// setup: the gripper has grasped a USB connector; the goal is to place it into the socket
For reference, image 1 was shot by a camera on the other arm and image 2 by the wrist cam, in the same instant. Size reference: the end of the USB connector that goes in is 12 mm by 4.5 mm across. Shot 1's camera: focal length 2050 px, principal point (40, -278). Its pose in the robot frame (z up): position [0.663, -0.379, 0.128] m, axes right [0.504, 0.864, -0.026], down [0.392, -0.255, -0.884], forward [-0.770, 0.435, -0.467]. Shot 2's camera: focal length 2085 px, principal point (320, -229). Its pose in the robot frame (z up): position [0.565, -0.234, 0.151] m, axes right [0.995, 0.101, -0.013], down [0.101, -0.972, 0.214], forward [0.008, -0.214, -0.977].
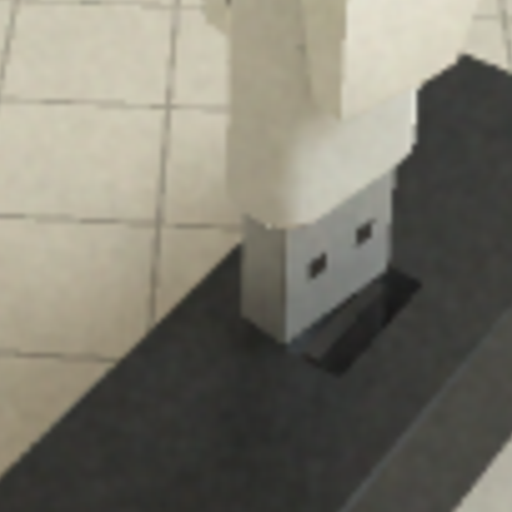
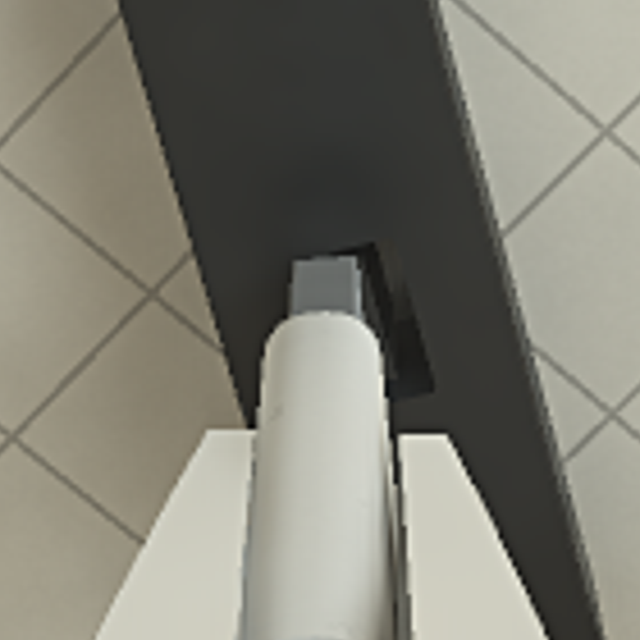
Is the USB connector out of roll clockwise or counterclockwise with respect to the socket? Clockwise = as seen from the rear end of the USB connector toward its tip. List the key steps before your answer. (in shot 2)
Across its tip, its midline runs from (301, 338) to (364, 332)
Matched to the socket, that would run from (302, 342) to (363, 328)
So it's rolled about 9° clockwise
Final answer: clockwise

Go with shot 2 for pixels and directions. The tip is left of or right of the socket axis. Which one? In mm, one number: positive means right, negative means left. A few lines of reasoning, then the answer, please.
Tip at (332, 335), socket at (382, 323)
Gap along the axis ≈ 0.2 mm
Pushed straight in, it lands at (332, 334)
Its miss has a component of 50.1 px left
Scale that way ≈ 14.13 px/mm
Offset = 50.1 / 14.13 = 3.5 mm
Final answer: -3.5

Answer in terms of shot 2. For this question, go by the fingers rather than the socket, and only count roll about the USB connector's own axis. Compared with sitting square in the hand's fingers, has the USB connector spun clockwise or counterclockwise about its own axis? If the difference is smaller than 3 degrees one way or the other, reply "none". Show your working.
Across its tip, its midline runs from (301, 338) to (364, 332)
Square in the fingers, that would run from (301, 334) to (364, 336)
So it's rolled about 7° counterclockwise
Final answer: counterclockwise

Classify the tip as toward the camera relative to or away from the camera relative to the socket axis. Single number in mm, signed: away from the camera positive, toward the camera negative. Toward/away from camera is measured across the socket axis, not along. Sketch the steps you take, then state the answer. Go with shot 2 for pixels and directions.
Shot 2: tip at (332, 335), socket at (382, 323)
Shot 1: tip at (314, 292), socket at (355, 315)
Let g be the gap along the axis, d the offset away from shot 2's camera, and s the offset to the right in shot 2
s ≈ -3.5 mm
In shot 2 it looks 0.7 mm out along the axis: 0.46 g + 0.89 d + 0.02 s = 0.7
In shot 1 it looks 1.4 mm out along the axis: 0.72 g - 0.51 d - 0.47 s = 1.4
Solving: g = 0.2 mm, d = 0.8 mm
Final answer: 0.8
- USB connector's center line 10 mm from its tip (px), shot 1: (319, 190)
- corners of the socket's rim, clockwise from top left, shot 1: (370, 257), (424, 283), (339, 378), (283, 349)
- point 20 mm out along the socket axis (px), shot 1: (368, 105)
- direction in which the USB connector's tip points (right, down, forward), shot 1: [0.03, 0.89, 0.46]
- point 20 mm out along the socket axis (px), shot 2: (388, 477)
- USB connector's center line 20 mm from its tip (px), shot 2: (327, 489)
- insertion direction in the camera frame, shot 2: [0.01, -0.21, 0.98]
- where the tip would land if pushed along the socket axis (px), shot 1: (314, 294)

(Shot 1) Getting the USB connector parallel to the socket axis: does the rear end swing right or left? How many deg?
0 degrees
